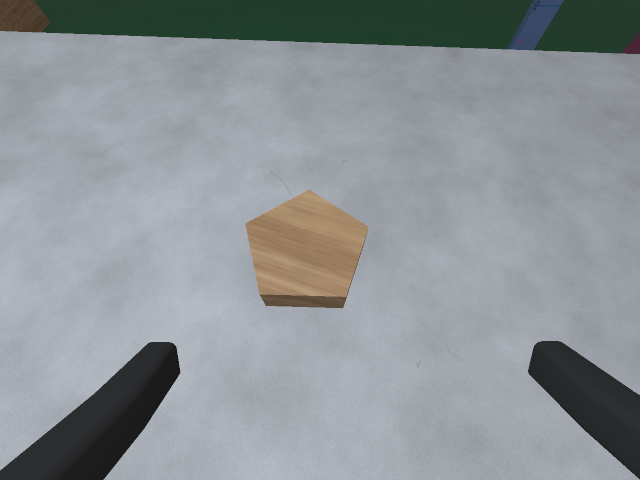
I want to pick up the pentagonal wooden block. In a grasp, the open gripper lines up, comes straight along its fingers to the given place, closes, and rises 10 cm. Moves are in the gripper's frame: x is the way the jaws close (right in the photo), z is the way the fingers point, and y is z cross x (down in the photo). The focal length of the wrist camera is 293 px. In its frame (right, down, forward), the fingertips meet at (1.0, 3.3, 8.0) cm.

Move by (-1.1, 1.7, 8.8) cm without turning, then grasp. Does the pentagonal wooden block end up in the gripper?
Yes.

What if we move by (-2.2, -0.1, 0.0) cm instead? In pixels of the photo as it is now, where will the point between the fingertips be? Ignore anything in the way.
(272, 355)

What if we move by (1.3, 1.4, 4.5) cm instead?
(372, 317)
